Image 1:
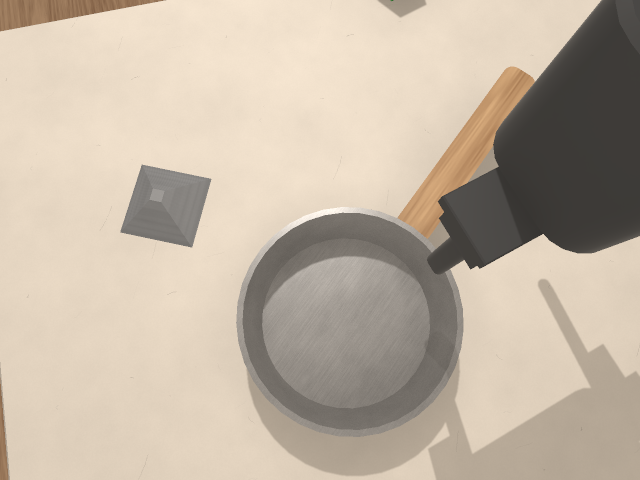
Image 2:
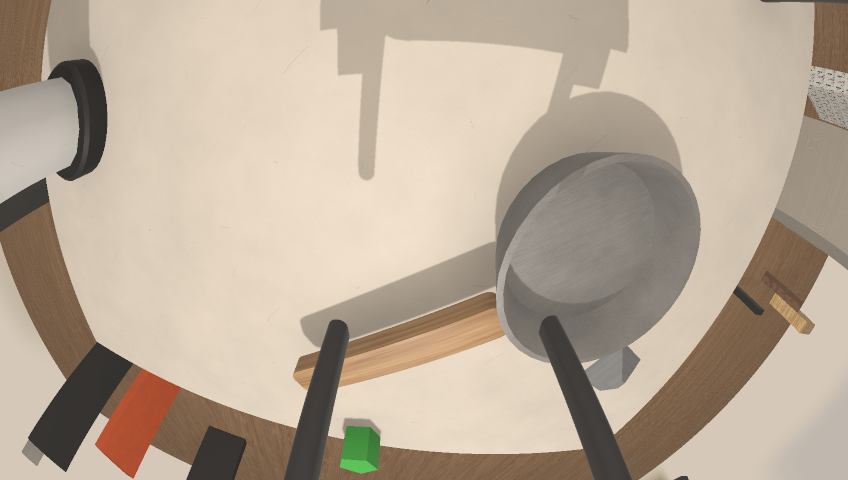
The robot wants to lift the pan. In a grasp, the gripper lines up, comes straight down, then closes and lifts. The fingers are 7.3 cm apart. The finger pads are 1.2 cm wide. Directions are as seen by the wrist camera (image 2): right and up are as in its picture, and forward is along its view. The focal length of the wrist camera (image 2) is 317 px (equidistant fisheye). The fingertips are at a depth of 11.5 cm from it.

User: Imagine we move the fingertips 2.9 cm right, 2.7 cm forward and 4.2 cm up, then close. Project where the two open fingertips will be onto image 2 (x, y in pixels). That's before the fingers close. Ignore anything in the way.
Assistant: (425, 220) and (574, 221)

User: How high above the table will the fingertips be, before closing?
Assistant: 2.2 cm

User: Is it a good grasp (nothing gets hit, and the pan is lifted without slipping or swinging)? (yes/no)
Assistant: no

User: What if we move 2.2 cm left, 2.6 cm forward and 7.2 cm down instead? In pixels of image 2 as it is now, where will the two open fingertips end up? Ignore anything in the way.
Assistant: (329, 439) and (467, 442)

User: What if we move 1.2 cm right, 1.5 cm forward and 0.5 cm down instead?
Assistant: (386, 330) and (552, 325)

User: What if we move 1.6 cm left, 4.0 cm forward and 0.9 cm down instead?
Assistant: (337, 322) and (480, 322)

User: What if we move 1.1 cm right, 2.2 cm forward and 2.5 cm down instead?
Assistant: (387, 367) and (541, 360)
